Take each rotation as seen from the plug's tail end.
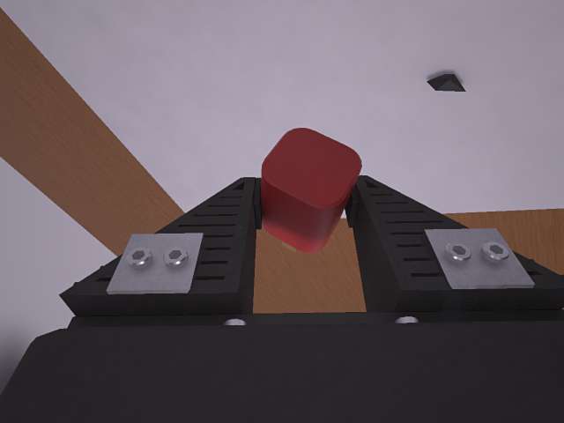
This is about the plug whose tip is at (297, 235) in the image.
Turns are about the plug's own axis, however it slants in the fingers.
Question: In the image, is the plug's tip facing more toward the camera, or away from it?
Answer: Away

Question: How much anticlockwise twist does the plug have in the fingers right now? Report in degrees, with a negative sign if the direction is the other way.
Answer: -31
